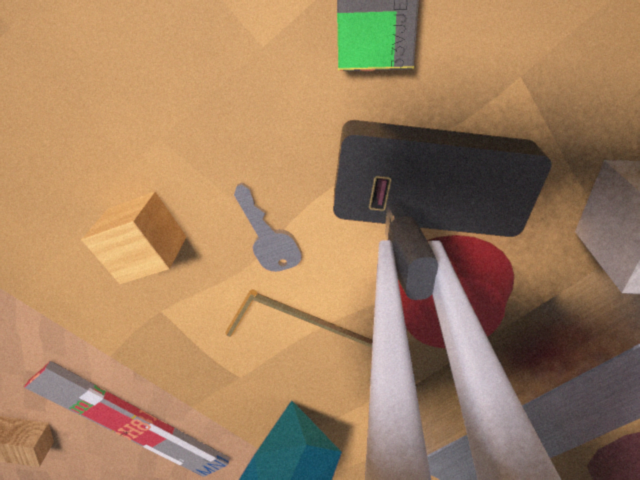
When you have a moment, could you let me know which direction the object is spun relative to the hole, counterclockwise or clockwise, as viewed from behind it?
Counterclockwise

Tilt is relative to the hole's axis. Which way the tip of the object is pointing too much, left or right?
It points too much to the left.

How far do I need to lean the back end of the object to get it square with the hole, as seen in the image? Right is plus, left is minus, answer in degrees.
-9°

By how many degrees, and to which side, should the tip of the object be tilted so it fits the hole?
9° to the right

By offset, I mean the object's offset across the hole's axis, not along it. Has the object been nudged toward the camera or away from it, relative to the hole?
Away from it

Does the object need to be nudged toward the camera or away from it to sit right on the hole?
Toward it

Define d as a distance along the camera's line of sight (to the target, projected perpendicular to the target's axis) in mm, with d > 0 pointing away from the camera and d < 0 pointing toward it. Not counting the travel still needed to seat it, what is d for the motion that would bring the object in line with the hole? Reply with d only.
-5.3

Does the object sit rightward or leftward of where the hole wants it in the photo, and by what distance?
Rightward, 3.0 mm

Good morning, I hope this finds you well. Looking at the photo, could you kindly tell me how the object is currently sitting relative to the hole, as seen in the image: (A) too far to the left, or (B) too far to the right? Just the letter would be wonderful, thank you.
B

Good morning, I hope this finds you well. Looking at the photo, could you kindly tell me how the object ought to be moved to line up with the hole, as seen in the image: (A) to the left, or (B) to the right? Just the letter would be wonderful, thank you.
A
